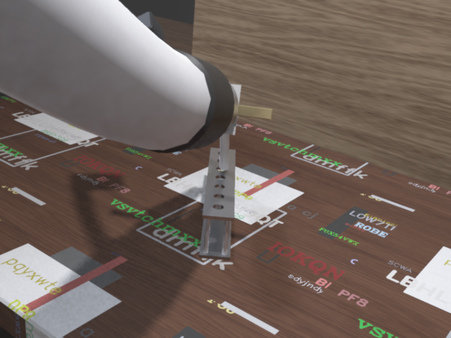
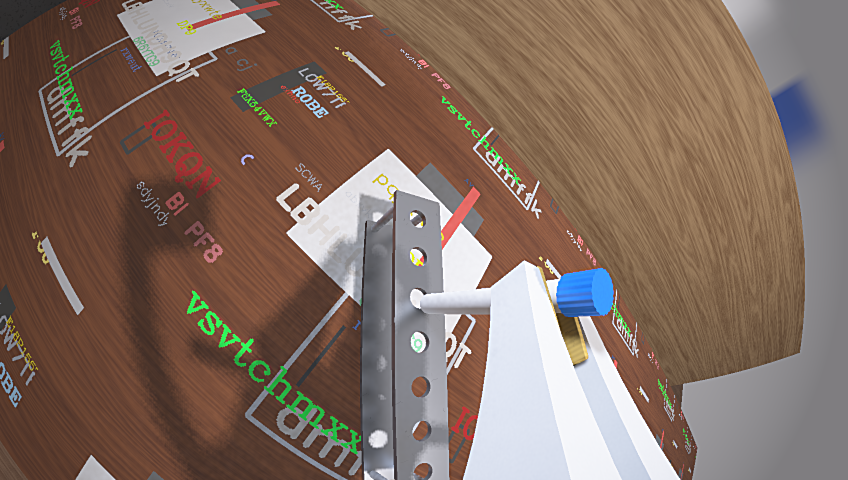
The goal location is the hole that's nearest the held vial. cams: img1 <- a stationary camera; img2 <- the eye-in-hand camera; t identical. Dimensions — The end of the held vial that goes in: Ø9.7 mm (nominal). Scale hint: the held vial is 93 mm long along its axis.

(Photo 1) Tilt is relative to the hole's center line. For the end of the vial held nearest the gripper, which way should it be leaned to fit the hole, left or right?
right
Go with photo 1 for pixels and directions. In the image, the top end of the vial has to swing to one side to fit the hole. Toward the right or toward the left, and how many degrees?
Toward the right, 4°
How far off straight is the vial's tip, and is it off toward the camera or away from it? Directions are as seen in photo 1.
10°, away from the camera
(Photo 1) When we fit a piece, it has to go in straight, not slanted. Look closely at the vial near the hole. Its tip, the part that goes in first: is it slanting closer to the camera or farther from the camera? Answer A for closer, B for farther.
B
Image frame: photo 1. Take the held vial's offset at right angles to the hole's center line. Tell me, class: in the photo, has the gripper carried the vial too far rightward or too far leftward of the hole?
It has carried it too far rightward.
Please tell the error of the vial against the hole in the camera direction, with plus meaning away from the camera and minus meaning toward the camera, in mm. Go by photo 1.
-3.1 mm
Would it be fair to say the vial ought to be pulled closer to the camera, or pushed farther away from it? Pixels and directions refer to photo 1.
pushed
